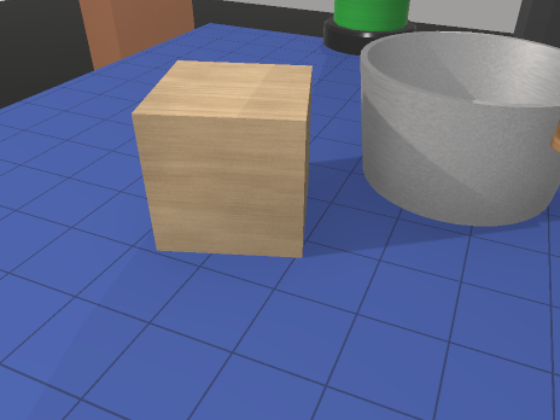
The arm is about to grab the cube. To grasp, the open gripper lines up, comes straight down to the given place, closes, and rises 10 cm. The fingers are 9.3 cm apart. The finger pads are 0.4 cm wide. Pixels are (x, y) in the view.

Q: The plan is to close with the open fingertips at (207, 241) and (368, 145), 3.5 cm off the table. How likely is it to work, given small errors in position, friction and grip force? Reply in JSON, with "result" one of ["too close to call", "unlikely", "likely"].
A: {"result": "unlikely"}
